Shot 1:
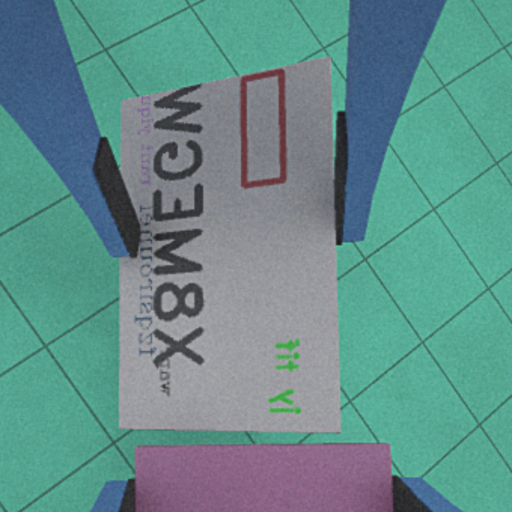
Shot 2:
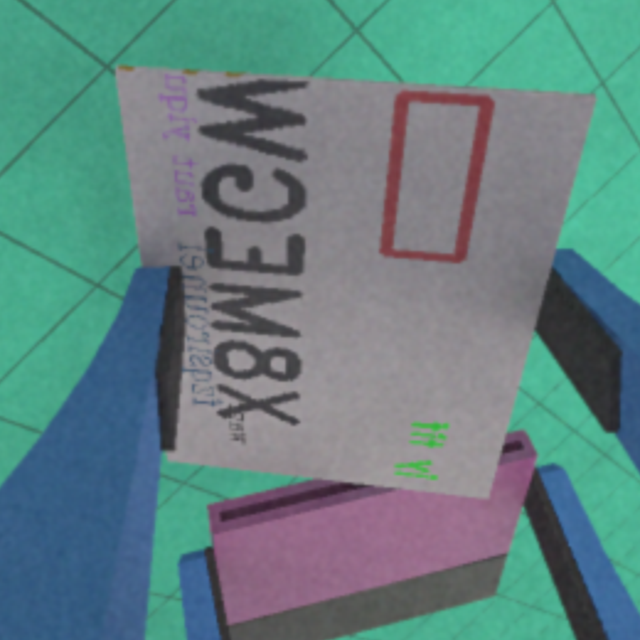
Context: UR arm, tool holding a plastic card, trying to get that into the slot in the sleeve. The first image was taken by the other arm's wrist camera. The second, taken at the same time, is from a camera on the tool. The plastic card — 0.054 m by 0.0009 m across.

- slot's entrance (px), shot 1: [261, 444]
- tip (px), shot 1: [222, 431]
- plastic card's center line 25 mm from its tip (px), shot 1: [221, 325]
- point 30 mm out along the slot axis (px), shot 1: [258, 316]
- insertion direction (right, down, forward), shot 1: [0.01, 1.00, -0.09]
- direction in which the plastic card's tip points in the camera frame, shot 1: [0.01, 1.00, -0.09]
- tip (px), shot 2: [324, 477]
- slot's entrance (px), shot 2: [375, 479]
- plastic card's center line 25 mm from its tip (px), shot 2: [329, 392]
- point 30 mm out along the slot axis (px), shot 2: [386, 376]
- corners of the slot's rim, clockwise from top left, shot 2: [222, 511], [517, 440], [521, 449], [224, 521]
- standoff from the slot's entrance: 0.3 cm
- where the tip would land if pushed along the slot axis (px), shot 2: [323, 487]
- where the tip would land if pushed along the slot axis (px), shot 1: [222, 444]
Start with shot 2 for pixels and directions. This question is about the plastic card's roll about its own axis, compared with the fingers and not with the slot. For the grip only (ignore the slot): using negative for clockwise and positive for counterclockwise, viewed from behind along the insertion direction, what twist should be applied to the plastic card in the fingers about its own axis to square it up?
9°
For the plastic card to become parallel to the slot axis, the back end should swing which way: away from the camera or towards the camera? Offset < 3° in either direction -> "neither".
neither
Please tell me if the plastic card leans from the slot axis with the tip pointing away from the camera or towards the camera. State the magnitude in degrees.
0°
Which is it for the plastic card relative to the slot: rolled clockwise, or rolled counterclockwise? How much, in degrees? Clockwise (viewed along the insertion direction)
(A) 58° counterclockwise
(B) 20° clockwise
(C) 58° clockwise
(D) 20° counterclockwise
B
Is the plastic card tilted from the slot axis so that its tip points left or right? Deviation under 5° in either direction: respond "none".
none
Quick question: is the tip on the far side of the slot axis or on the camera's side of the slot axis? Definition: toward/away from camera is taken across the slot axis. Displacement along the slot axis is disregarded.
camera's side
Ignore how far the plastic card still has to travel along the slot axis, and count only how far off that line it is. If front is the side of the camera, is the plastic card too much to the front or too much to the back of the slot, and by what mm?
Too much to the front, 3 mm.
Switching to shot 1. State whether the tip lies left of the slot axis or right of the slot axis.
left
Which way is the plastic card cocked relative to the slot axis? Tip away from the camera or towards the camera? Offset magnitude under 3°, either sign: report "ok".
ok
